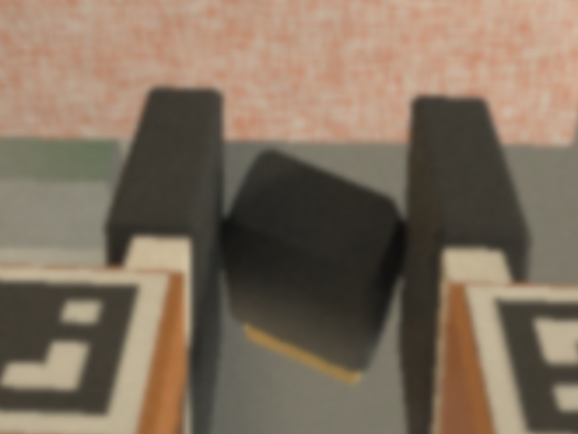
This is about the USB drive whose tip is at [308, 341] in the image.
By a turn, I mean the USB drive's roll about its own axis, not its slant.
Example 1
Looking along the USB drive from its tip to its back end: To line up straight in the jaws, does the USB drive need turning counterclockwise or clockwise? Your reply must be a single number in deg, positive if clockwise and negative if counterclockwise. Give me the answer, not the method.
21
